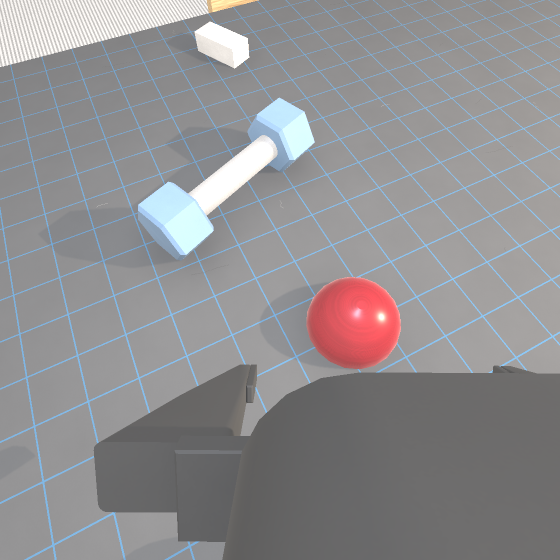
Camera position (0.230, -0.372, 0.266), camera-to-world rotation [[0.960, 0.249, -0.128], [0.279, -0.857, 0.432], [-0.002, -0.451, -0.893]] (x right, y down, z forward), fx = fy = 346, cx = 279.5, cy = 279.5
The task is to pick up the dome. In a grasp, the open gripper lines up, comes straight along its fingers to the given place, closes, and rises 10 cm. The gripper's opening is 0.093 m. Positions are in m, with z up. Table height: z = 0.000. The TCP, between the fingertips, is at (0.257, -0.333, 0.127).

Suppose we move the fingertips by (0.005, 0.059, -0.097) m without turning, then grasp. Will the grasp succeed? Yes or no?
No
